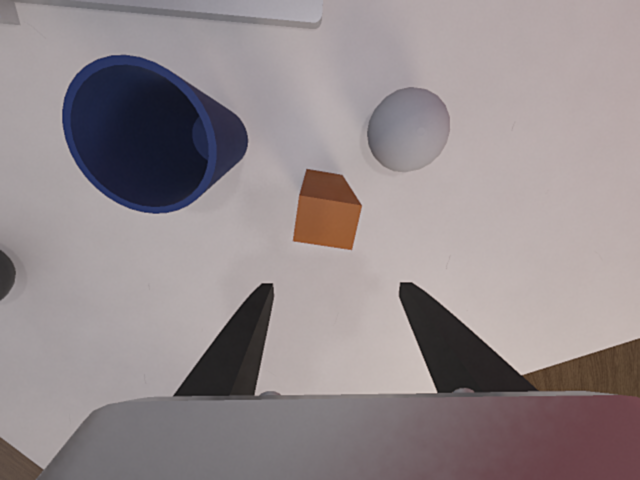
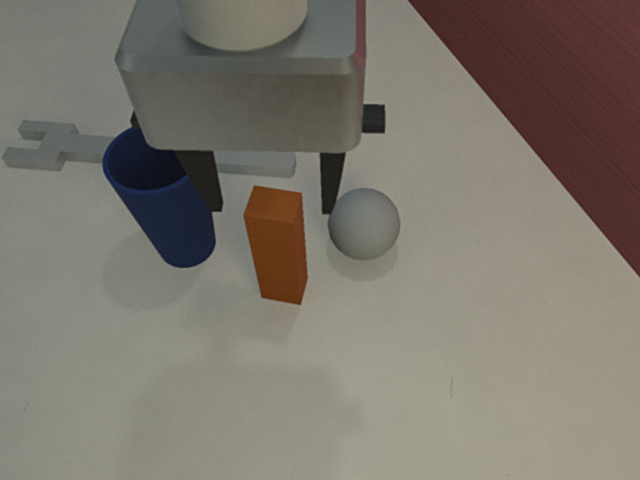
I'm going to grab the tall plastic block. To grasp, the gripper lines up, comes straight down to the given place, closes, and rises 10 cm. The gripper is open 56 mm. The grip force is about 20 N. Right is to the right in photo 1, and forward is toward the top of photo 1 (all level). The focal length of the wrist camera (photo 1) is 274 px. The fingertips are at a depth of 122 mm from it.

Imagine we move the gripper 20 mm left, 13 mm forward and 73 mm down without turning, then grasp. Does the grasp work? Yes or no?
No
